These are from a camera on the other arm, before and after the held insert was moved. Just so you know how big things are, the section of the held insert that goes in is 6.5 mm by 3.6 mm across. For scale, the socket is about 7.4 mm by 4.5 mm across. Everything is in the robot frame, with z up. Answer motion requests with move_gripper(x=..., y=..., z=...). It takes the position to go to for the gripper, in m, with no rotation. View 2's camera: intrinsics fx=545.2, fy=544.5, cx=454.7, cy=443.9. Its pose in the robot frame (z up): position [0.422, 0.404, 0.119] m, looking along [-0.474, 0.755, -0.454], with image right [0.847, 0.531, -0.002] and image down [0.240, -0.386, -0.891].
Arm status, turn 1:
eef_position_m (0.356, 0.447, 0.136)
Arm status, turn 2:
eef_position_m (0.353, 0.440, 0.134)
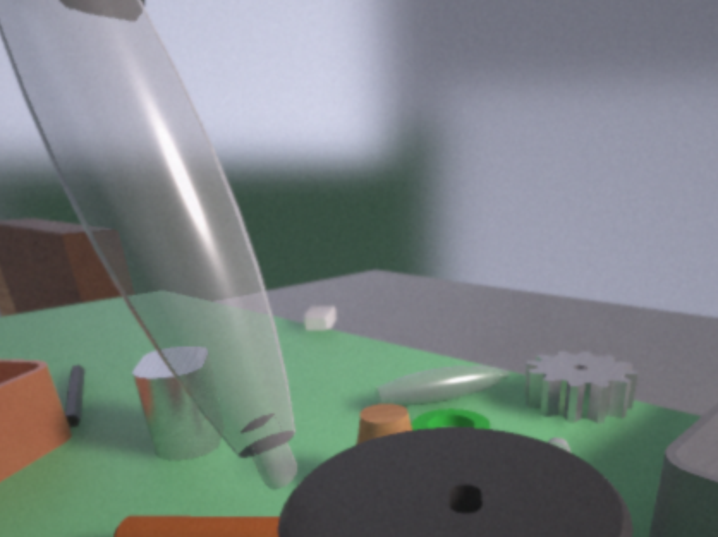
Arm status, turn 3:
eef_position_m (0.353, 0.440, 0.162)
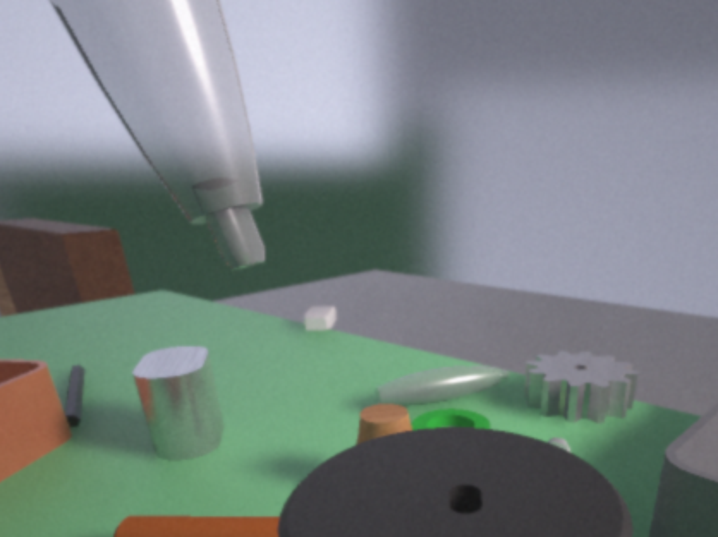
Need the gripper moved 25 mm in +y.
move_gripper(x=0.353, y=0.465, z=0.162)

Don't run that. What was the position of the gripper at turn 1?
(0.356, 0.447, 0.136)
